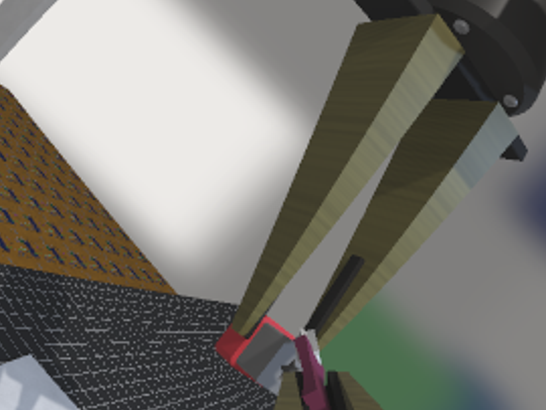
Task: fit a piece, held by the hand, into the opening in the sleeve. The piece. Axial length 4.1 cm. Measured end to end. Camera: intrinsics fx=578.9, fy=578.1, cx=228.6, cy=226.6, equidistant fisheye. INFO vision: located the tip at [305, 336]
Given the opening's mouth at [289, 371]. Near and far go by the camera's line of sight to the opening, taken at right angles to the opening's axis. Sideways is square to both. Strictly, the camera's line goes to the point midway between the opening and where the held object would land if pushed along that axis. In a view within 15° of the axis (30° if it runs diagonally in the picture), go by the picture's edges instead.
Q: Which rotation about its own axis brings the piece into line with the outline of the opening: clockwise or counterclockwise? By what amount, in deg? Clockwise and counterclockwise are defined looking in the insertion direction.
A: Can't tell exactly from this view: somewhere between 6° counterclockwise and 35° counterclockwise. I'd look again from closer, or from another side.
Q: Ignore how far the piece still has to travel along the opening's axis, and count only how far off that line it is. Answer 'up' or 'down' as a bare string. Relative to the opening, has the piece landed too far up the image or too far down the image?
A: up
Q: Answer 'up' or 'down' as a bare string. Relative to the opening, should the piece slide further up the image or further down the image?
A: down
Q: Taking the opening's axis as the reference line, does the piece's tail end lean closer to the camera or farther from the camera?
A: Closer
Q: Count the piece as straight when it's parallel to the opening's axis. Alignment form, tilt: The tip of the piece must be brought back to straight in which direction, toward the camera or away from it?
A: The tip must be brought back 23° toward the camera.
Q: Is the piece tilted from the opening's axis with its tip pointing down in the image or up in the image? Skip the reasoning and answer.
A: Up
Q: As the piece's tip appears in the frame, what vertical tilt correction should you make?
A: Tip tilted down
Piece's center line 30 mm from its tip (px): [315, 388]
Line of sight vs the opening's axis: 42°
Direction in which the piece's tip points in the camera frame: [0.04, -0.21, 0.98]
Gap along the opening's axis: 2.2 mm
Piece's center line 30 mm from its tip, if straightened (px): [374, 383]
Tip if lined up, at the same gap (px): [293, 374]
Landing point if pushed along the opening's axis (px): [300, 333]
